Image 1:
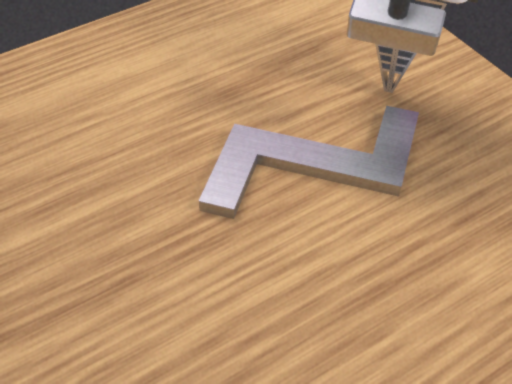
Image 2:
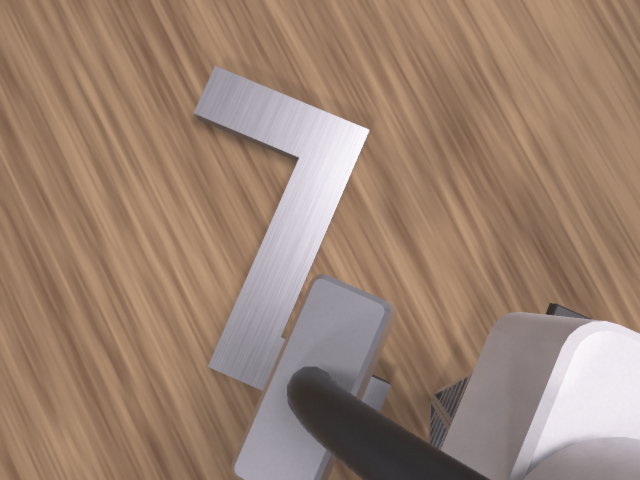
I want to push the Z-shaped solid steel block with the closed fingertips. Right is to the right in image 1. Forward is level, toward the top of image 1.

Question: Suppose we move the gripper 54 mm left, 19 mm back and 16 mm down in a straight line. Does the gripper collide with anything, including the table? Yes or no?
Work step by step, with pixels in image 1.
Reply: Path of the gripper's tip: (389, 88) to (325, 116)
Height above the table: 7 mm to -9 mm
After 27 mm, a finger hits the table at (355, 103).
Answer: Yes
